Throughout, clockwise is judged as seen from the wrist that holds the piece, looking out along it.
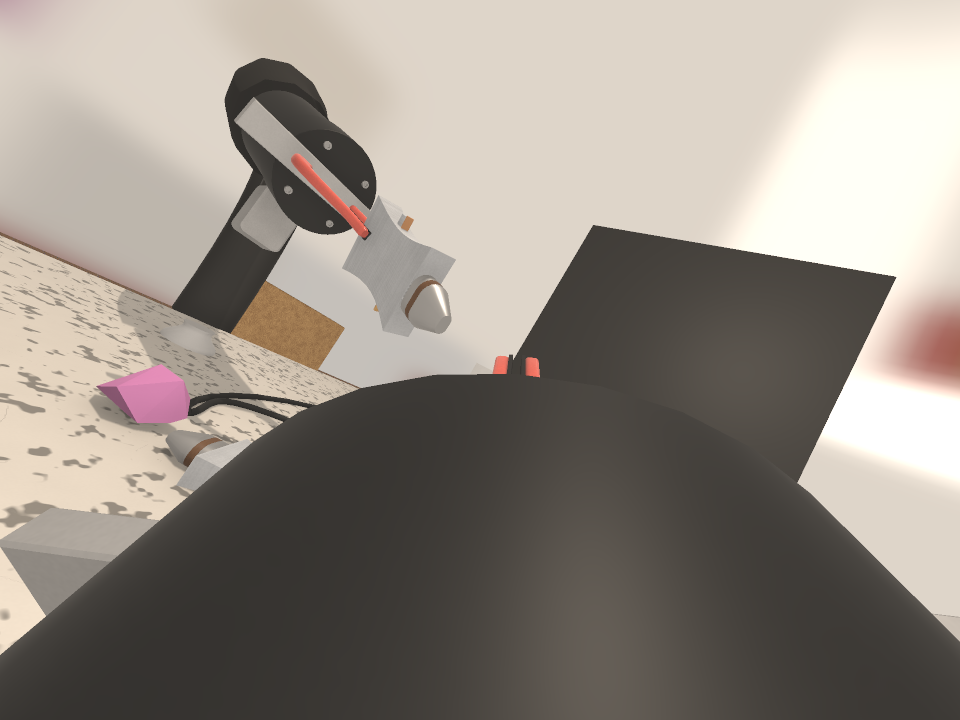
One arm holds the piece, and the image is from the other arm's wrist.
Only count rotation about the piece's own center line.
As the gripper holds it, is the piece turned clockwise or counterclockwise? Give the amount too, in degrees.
Clockwise, 17 deg

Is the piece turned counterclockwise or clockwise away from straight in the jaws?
Clockwise
